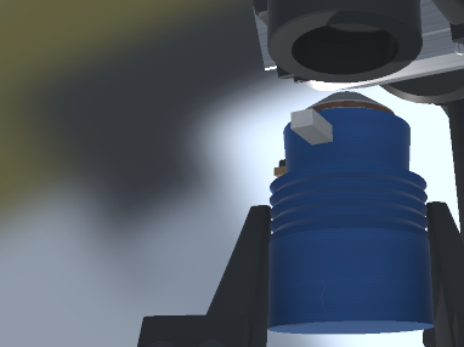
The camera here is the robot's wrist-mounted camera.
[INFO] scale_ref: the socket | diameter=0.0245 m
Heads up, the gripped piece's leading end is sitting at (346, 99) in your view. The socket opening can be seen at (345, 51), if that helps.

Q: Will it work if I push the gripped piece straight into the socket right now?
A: No. Shift the gripped piece 4.7 mm closer to the camera. Then slide it straight in.

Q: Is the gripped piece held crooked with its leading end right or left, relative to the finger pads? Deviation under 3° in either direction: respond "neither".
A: neither

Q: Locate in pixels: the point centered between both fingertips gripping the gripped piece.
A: (348, 208)

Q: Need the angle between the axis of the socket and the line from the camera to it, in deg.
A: 63

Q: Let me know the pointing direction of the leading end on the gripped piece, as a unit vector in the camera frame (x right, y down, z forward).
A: [-0.02, -0.96, 0.27]

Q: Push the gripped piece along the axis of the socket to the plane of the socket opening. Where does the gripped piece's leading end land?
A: (345, 60)
